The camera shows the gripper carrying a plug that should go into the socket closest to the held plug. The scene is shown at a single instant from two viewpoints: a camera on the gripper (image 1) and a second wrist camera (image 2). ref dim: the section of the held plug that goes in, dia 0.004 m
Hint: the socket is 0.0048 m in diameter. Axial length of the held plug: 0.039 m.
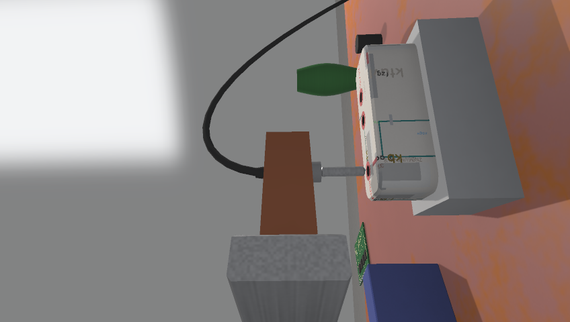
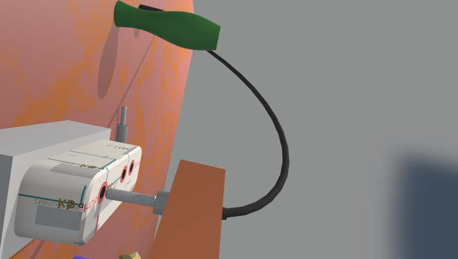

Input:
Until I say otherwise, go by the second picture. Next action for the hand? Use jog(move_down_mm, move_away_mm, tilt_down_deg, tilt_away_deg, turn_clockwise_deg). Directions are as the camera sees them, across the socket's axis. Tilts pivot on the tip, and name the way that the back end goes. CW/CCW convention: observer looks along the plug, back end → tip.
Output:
jog(0.0, 0.0, 0, 0, 0)
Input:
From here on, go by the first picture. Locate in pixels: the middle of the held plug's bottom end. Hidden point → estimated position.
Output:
(364, 171)
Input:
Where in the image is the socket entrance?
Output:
(368, 170)
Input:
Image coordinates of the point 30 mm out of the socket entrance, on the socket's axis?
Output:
(295, 172)
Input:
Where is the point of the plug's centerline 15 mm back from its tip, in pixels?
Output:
(327, 171)
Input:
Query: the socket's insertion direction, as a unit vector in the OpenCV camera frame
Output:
[1.00, -0.02, -0.04]
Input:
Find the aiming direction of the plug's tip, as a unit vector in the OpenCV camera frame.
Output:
[1.00, -0.02, -0.04]
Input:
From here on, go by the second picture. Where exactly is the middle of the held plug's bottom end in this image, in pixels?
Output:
(106, 193)
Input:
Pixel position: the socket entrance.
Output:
(102, 192)
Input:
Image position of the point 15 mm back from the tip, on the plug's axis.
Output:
(148, 200)
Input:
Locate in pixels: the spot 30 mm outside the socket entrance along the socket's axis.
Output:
(183, 206)
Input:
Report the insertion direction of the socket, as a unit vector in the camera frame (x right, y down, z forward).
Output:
[-0.97, -0.20, -0.10]
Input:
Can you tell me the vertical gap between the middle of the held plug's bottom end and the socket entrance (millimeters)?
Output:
1.5
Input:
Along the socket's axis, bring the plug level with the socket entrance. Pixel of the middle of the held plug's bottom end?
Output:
(102, 192)
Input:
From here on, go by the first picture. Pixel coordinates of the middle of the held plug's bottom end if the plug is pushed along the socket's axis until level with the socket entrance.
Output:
(368, 171)
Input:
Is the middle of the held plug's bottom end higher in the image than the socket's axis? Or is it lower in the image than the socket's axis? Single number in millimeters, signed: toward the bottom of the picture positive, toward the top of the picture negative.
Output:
0.0
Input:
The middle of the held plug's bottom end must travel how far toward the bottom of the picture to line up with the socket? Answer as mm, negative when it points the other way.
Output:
0.0
